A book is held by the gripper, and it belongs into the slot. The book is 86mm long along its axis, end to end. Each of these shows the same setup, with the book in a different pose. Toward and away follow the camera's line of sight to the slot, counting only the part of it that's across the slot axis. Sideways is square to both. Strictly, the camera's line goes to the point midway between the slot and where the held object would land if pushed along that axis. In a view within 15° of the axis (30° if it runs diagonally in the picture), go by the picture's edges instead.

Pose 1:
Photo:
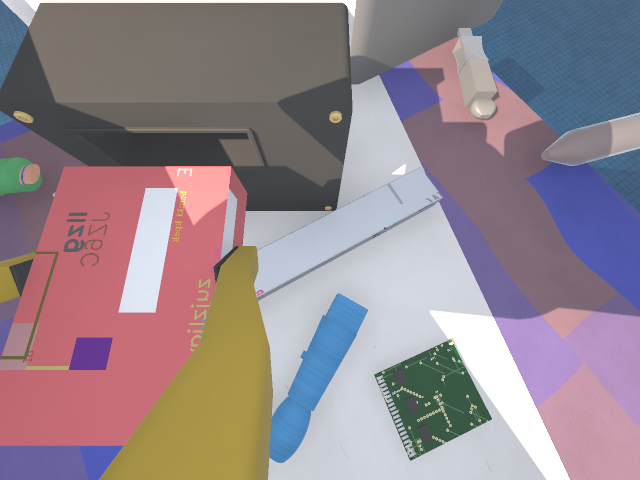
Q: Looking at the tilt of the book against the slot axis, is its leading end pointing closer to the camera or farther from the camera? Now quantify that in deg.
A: 0 deg

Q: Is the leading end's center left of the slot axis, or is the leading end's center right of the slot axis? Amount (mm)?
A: Left, 2.8 mm
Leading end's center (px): [165, 180]
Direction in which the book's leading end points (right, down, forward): [0.00, -0.96, 0.28]
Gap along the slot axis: 11.7 mm

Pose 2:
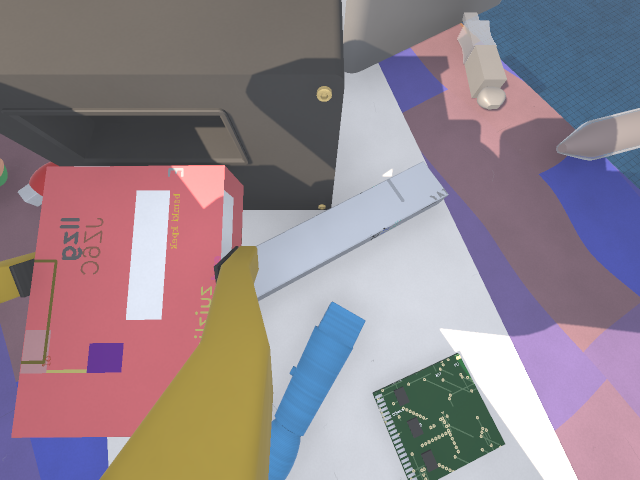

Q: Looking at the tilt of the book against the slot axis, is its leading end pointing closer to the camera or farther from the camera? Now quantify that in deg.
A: Closer, 7 deg

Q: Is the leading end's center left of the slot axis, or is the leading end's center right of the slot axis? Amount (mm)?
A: Right, 6.0 mm
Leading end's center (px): [156, 176]
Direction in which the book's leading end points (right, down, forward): [-0.01, -0.99, 0.12]
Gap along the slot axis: 7.9 mm

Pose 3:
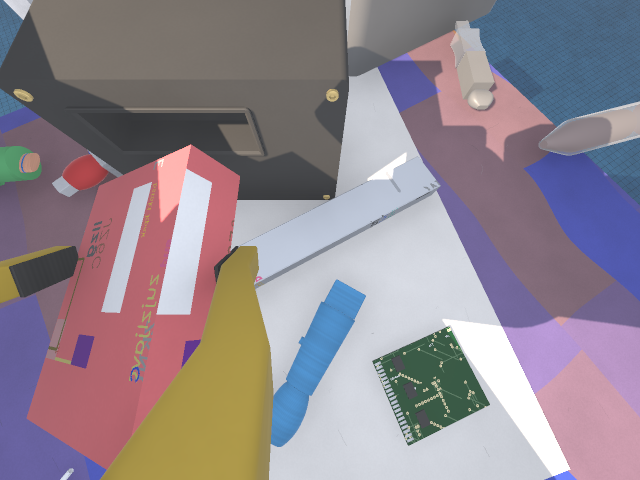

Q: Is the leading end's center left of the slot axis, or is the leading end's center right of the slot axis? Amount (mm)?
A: Left, 0.6 mm
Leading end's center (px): [166, 181]
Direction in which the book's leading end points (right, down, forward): [0.02, -0.96, 0.28]
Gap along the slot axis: 19.3 mm

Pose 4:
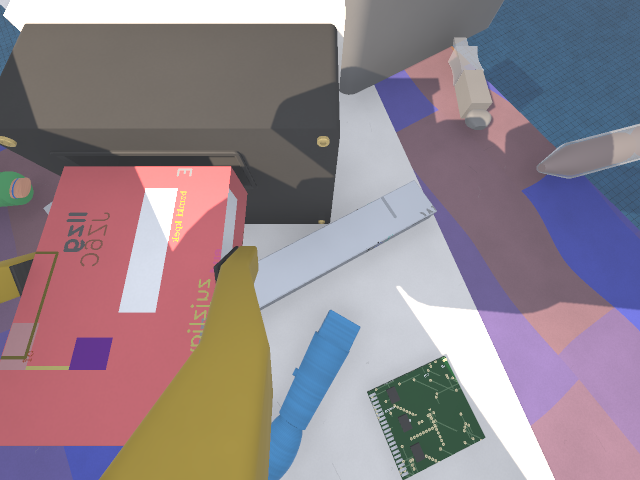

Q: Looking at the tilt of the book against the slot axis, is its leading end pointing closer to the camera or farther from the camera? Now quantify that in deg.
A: 0 deg

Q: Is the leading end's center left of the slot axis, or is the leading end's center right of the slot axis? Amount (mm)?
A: 0.0 mm
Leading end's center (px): [165, 180]
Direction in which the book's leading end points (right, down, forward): [0.00, -0.96, 0.28]
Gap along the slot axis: 3.0 mm

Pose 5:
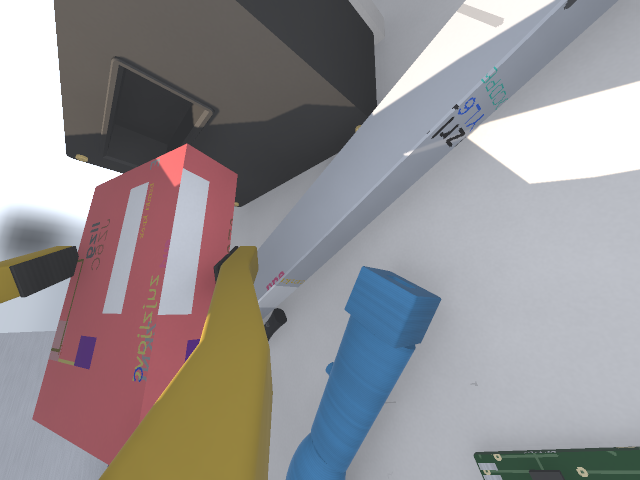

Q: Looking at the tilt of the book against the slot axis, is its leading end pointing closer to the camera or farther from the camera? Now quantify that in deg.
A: Farther, 1 deg

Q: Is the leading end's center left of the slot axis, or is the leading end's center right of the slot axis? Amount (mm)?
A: Right, 7.7 mm
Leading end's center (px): [163, 180]
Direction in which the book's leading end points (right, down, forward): [0.00, -0.96, 0.27]
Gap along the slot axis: 17.1 mm

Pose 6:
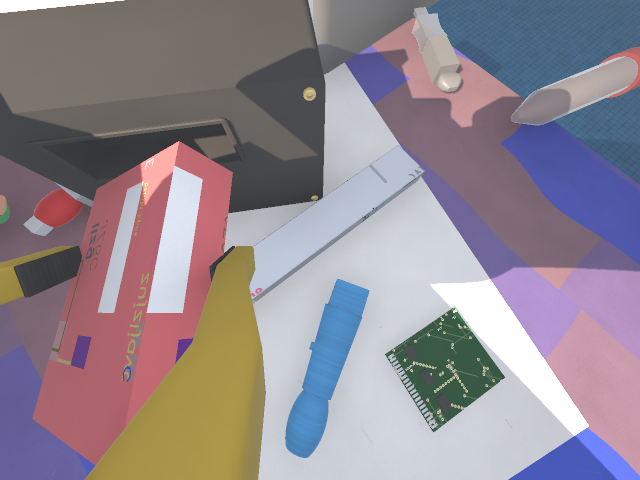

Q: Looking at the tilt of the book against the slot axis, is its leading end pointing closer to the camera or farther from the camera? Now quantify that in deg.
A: Closer, 5 deg

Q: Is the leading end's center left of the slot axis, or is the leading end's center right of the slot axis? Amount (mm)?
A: Right, 2.8 mm
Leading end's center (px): [160, 180]
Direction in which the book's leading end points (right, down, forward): [0.00, -0.96, 0.28]
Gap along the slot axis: 8.5 mm

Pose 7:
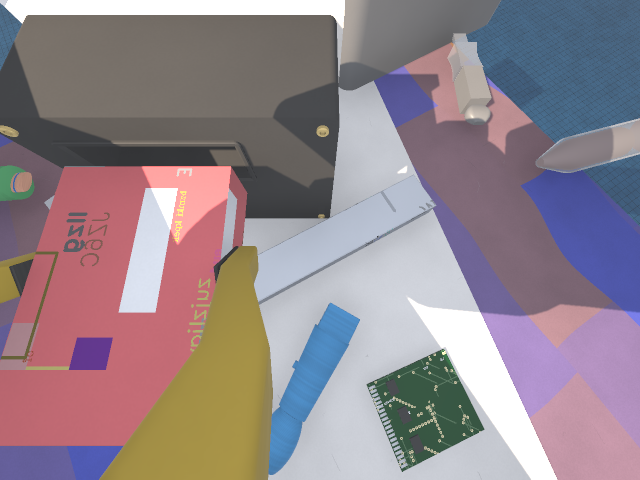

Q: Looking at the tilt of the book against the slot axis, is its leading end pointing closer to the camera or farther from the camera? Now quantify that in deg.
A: 0 deg

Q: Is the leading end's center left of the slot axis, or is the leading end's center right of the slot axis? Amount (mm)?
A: Right, 0.3 mm
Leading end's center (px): [164, 180]
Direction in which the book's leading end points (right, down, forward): [0.00, -0.96, 0.28]
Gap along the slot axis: 6.7 mm

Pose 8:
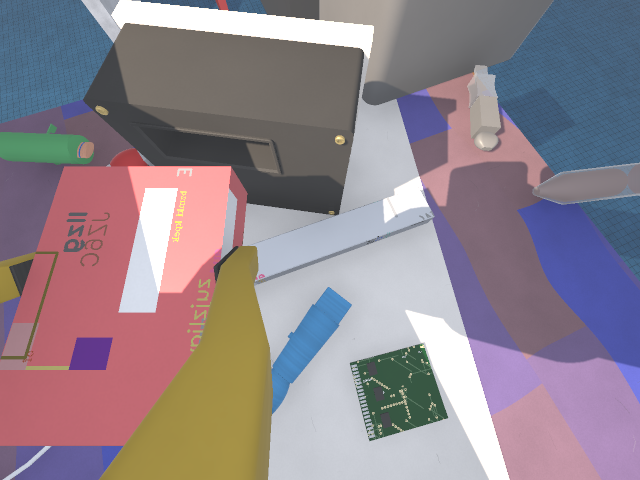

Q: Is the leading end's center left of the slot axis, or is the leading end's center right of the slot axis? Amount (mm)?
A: Left, 13.5 mm
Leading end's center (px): [165, 180]
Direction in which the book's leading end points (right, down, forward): [0.00, -0.96, 0.28]
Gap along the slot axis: 28.3 mm
